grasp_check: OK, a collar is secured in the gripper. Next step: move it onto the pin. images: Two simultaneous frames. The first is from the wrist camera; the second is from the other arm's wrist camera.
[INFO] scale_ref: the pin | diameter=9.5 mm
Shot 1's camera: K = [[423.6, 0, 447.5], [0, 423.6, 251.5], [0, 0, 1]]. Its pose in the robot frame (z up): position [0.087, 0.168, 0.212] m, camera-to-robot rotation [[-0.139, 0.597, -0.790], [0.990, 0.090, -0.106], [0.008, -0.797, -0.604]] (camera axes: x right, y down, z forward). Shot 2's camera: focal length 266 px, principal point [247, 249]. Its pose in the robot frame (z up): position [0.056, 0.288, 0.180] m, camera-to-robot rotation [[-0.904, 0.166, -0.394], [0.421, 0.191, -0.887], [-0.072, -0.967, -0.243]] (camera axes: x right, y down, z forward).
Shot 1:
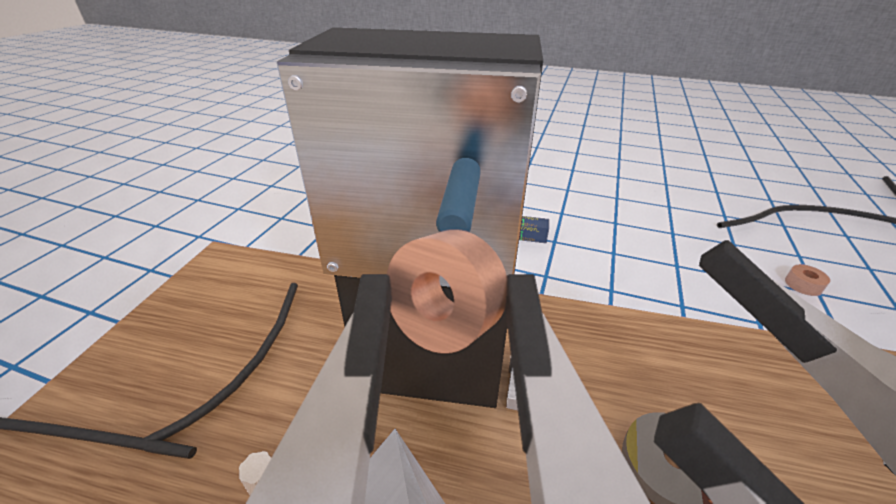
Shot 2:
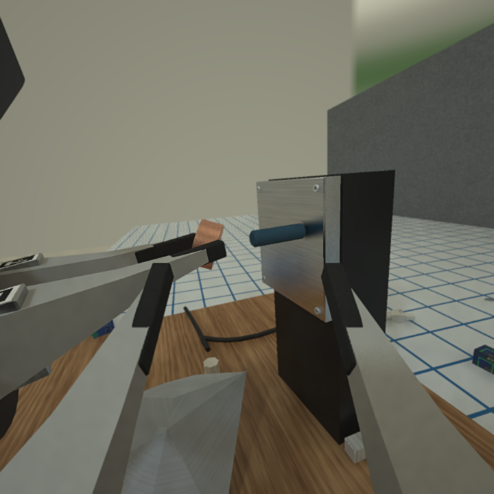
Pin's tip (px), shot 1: [453, 226]
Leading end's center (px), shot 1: [459, 282]
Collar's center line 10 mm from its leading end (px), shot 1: [434, 295]
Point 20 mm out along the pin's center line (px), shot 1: [441, 275]
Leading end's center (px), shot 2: [217, 247]
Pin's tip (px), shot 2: [252, 239]
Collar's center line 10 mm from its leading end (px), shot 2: [198, 242]
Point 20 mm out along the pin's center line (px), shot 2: [217, 244]
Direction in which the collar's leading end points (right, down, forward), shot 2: [0.96, 0.27, 0.06]
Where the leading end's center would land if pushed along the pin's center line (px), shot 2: [255, 240]
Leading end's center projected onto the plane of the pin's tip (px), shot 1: [468, 229]
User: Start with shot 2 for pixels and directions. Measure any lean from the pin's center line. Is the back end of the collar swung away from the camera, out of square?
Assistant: Yes
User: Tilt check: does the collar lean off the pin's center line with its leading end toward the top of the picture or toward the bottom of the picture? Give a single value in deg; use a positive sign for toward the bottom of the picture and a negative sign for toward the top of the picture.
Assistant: 25
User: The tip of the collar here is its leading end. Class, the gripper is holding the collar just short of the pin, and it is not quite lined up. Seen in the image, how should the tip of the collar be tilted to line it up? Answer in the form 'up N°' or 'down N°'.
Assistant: up 25°
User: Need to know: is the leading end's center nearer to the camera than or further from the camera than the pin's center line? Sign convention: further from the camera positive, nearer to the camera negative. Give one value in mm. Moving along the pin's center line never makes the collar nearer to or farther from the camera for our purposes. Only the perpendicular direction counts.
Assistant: -4.0
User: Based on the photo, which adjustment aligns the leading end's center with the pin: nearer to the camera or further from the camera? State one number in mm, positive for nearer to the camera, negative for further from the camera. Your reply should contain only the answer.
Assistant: -4.0
